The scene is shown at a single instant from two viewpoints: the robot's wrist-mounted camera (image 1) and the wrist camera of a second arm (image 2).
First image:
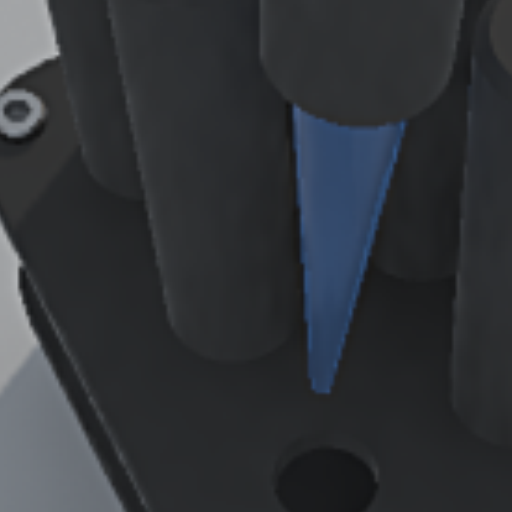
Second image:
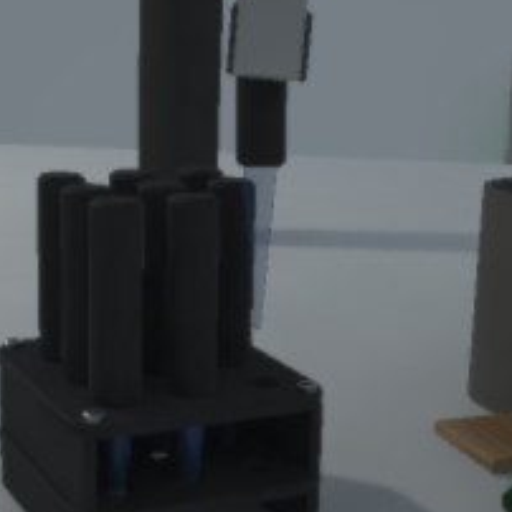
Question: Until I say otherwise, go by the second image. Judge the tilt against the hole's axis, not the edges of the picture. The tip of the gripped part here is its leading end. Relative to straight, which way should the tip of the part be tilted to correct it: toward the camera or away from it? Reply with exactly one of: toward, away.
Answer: away
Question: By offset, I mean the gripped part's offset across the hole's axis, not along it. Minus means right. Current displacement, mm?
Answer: 1.3 mm
